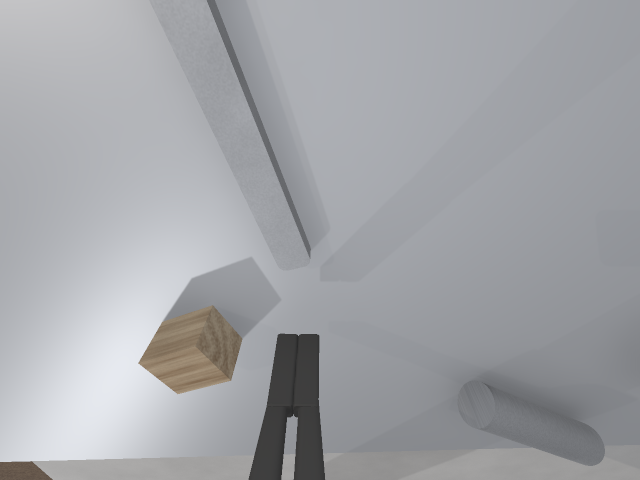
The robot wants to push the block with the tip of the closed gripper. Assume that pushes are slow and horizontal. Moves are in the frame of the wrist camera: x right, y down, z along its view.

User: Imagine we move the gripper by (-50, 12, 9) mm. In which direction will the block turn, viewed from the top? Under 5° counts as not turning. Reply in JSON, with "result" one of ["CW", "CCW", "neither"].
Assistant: {"result": "neither"}

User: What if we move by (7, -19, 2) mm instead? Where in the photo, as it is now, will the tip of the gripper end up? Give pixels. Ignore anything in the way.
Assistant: (313, 298)

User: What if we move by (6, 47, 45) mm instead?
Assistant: (313, 389)
